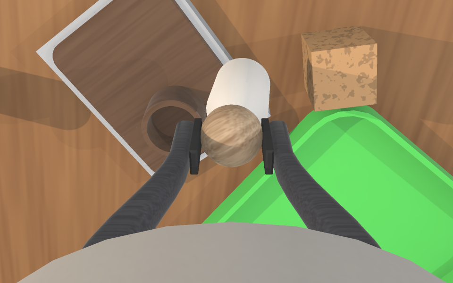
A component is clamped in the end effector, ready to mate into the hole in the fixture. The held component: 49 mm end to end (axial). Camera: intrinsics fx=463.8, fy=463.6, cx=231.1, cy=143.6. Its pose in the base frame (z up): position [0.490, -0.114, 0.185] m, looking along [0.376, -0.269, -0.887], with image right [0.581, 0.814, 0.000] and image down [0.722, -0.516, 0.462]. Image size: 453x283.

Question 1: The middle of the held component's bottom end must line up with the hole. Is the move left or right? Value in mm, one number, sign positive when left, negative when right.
23.2
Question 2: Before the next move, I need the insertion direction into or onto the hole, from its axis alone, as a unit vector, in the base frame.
[0.00, 0.00, -1.00]
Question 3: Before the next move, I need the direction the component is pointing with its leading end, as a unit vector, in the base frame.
[0.05, 0.08, -1.00]
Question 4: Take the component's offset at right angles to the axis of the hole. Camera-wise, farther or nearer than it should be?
Nearer
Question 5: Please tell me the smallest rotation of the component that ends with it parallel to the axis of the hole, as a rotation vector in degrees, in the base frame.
[-5, 3, 0]
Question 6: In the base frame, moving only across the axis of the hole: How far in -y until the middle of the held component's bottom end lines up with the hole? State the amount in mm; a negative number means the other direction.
33.5
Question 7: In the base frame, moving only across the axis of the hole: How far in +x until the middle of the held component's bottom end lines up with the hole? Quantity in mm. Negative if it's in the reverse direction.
1.5
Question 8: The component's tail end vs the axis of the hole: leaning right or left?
Left
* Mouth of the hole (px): (172, 129)
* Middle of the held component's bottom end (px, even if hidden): (242, 83)
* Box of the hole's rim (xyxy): [146, 106, 198, 152]
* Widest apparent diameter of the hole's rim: 52 px
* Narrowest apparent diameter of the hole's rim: 46 px
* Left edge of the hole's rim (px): (146, 126)
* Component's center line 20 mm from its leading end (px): (237, 106)
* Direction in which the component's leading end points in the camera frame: [0.10, -0.47, 0.88]
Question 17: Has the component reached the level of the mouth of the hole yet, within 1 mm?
No
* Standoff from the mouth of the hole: 6.1 mm
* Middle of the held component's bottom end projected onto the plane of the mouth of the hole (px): (242, 78)
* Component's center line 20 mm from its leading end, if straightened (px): (244, 106)
